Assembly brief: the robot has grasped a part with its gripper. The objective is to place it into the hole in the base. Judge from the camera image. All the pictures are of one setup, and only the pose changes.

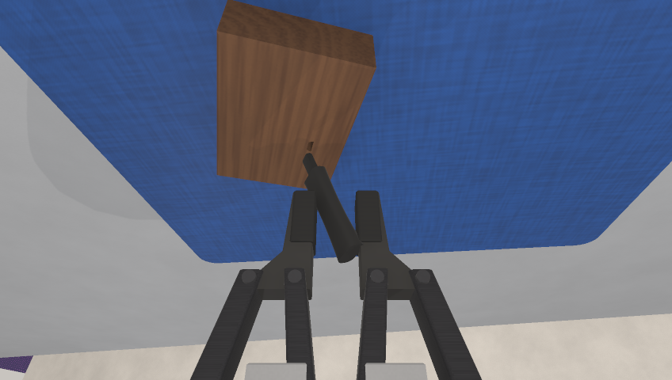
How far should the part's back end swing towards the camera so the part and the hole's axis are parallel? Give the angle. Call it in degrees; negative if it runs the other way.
-3

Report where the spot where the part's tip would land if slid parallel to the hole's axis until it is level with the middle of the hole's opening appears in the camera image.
(307, 140)

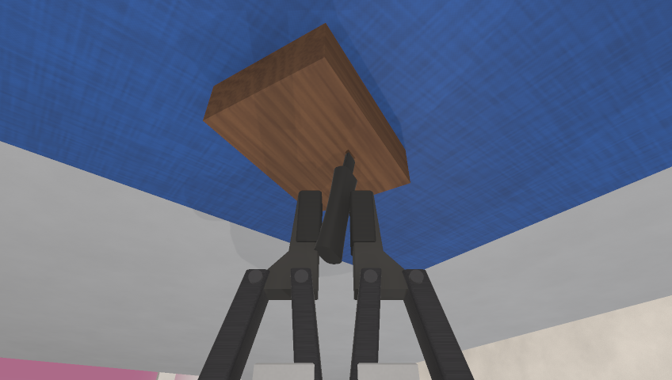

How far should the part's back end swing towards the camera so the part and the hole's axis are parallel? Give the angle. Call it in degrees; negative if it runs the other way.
-4

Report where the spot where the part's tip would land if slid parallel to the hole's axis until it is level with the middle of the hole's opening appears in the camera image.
(350, 154)

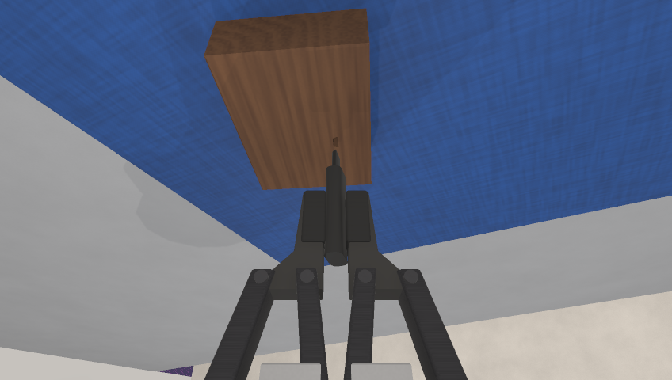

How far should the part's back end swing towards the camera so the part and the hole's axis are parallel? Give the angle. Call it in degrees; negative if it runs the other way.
0

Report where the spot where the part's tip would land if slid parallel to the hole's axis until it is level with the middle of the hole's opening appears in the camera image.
(335, 145)

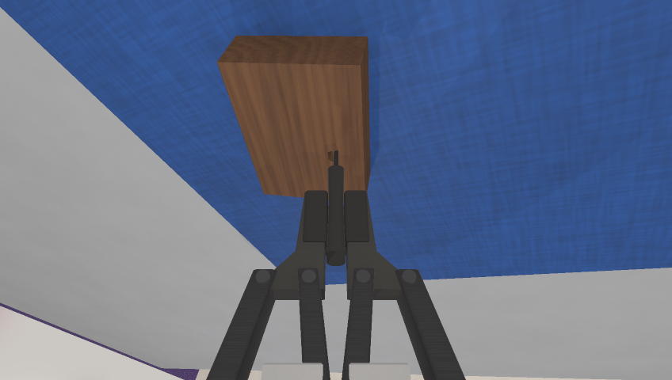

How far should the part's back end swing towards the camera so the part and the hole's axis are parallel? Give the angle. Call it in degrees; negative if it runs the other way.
2

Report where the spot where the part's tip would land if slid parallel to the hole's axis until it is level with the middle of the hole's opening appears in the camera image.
(338, 144)

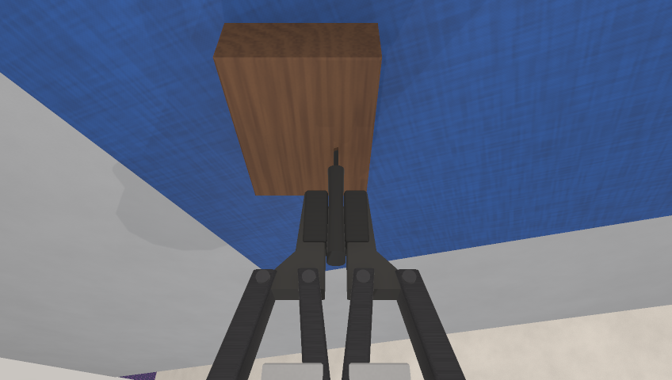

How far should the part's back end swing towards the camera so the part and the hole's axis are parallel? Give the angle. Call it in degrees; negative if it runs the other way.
0

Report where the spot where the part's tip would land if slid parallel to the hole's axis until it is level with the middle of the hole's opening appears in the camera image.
(335, 152)
